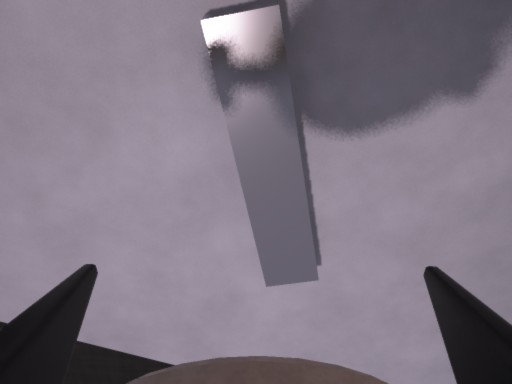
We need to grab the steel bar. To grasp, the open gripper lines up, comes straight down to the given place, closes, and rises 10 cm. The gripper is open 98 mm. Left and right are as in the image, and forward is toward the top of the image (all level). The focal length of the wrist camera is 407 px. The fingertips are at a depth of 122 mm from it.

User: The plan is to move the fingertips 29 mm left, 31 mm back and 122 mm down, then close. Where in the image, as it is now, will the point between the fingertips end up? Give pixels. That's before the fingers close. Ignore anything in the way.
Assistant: (212, 162)

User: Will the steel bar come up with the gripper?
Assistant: No.

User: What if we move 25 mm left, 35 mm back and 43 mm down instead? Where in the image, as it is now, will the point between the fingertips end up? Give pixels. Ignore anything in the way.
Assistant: (202, 259)

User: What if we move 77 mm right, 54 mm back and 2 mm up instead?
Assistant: (468, 383)
